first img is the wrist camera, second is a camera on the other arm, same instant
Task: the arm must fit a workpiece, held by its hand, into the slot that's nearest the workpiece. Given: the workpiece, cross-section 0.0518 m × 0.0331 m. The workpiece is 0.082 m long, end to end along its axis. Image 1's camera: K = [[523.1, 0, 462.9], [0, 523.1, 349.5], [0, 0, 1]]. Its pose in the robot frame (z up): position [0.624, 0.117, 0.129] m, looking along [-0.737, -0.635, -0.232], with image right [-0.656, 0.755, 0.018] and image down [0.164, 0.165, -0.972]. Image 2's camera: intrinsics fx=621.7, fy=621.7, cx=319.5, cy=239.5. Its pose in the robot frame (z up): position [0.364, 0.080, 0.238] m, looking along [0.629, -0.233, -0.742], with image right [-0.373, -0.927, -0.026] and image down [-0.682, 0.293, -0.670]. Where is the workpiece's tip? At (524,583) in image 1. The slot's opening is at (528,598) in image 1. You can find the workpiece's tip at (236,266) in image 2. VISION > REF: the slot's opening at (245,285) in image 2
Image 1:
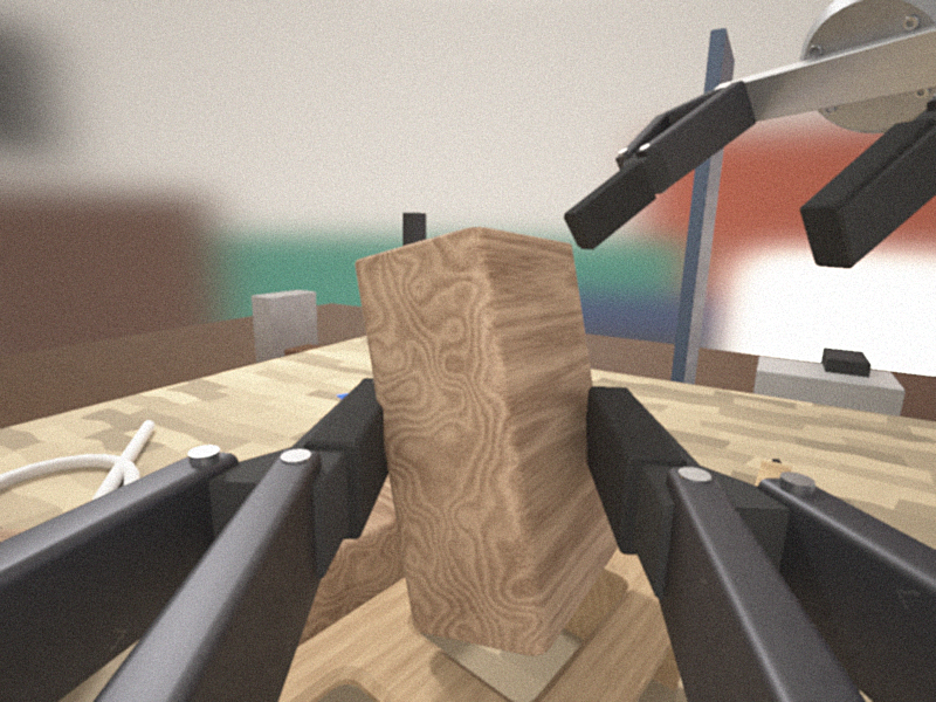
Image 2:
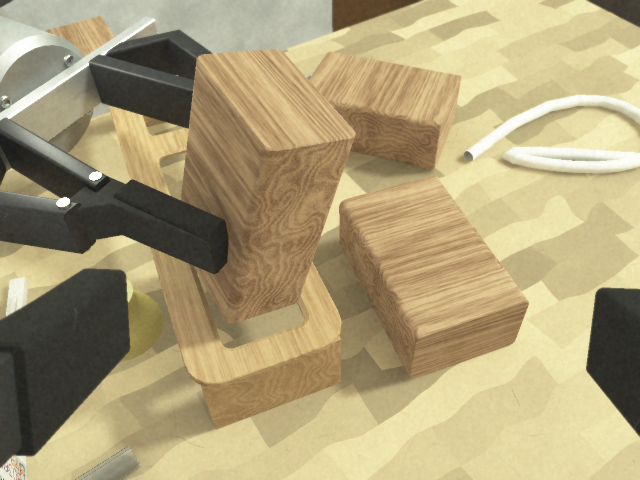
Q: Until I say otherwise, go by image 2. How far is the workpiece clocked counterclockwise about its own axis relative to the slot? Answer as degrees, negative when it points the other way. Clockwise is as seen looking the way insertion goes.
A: 9

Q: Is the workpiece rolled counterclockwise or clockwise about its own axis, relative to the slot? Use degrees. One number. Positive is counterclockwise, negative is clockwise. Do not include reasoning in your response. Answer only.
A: 9

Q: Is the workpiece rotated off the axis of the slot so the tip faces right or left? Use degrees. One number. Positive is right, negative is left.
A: -16

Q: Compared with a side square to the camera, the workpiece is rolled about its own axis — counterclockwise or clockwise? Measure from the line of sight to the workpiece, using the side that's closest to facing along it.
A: Counterclockwise

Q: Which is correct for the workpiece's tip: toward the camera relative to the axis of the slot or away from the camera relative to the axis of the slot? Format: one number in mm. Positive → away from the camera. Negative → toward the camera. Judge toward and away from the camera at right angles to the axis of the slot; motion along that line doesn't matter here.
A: 4.4

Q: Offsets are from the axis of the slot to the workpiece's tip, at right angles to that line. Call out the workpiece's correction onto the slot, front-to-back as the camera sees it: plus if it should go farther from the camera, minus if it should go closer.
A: -4.4 mm

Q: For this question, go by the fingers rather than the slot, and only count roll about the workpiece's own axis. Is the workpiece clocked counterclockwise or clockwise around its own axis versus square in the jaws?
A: Clockwise
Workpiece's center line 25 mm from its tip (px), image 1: (509,483)
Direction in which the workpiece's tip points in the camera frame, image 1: [0.15, 0.99, 0.02]
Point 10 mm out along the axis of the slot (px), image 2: (243,269)
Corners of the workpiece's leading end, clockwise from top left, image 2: (175,232), (244,216), (300,301), (228,325)
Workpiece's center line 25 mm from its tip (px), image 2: (246,222)
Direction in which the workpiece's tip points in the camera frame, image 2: [-0.24, 0.69, 0.68]
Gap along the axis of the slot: 7.7 mm
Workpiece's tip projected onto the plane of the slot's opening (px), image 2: (239,278)
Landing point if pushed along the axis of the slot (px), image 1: (523,610)
